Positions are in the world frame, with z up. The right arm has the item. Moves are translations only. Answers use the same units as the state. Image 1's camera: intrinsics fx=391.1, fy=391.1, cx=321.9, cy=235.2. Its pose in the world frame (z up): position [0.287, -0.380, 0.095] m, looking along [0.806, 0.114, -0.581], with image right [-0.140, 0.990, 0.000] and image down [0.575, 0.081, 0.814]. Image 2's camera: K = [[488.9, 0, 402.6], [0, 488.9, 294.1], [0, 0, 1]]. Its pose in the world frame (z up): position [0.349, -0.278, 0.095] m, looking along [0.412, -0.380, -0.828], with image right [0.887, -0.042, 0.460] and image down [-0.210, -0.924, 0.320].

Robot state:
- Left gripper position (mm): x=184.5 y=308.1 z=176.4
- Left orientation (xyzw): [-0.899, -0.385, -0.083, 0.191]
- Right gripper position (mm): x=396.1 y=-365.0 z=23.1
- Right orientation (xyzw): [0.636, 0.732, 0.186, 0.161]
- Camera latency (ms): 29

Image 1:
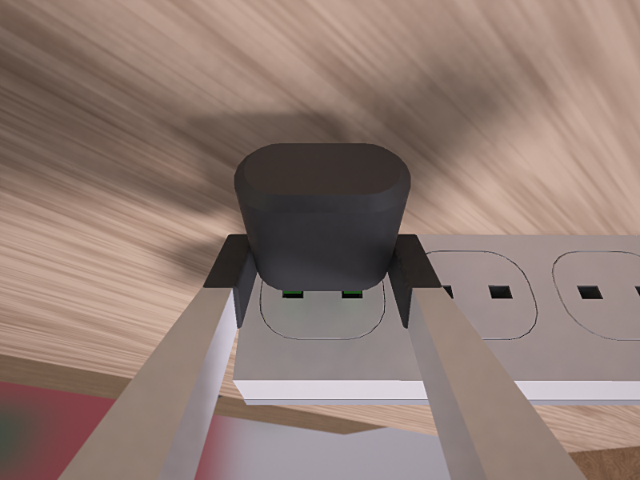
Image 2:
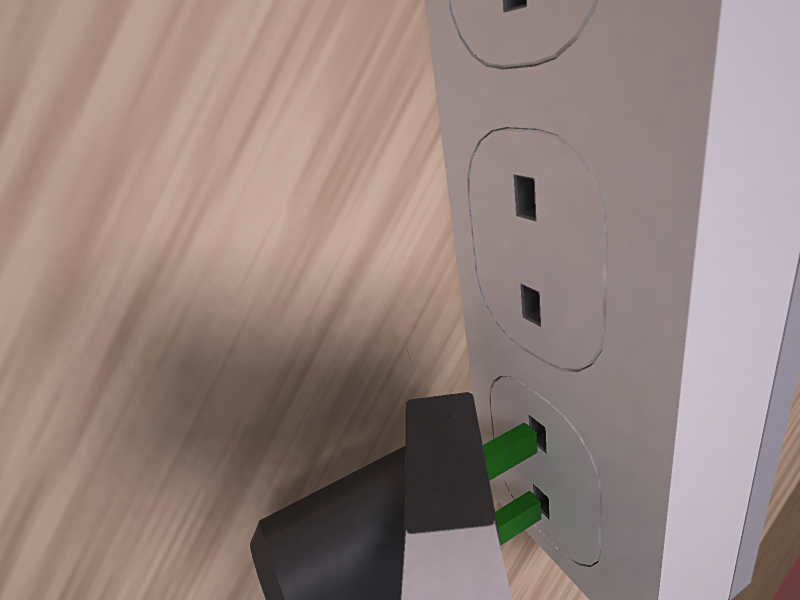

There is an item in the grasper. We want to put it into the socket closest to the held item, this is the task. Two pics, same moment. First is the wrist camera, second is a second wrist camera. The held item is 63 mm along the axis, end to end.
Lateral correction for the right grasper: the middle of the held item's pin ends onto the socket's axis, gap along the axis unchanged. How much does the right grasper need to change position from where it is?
x=0.0 y=0.0 z=0.1
